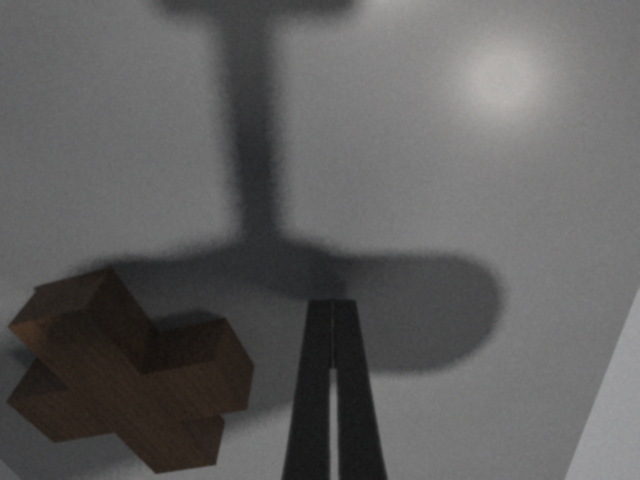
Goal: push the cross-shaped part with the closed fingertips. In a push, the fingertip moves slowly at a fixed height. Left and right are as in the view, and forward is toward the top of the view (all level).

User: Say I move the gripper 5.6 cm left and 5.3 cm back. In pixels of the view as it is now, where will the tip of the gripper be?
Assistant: (193, 399)

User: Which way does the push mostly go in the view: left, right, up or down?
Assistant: left

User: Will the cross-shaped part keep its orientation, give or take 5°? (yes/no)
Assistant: no

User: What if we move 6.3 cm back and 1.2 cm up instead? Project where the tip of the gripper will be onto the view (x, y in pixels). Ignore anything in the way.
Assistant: (330, 440)
